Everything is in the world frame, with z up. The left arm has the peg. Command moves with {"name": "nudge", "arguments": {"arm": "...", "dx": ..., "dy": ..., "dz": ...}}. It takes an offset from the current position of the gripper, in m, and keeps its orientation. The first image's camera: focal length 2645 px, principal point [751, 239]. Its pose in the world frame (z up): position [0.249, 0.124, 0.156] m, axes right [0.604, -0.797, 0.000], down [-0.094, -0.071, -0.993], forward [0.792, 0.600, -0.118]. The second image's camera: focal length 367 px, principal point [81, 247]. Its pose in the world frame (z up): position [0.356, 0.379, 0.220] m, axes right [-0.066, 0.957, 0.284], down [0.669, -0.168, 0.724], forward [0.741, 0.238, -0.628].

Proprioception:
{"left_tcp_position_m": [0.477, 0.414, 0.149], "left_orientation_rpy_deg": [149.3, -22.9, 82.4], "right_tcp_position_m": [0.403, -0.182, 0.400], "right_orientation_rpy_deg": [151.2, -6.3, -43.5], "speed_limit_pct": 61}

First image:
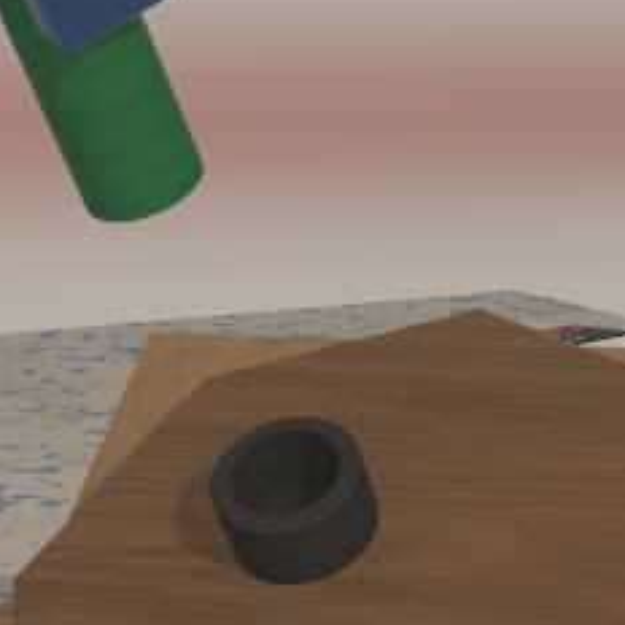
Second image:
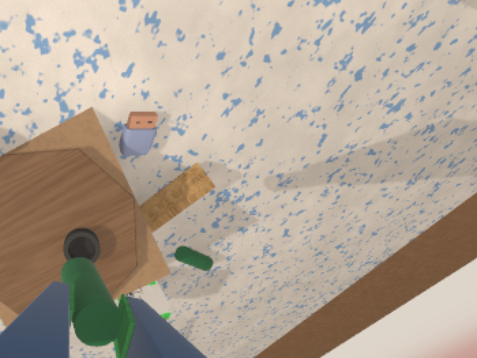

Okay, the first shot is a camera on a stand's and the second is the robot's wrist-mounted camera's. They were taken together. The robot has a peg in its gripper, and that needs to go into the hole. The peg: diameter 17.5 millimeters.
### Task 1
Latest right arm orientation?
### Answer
[151.2, -6.3, -43.5]
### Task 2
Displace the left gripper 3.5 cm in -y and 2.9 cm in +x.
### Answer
{"name": "nudge", "arguments": {"arm": "left", "dx": 0.029, "dy": -0.035, "dz": 0.000}}
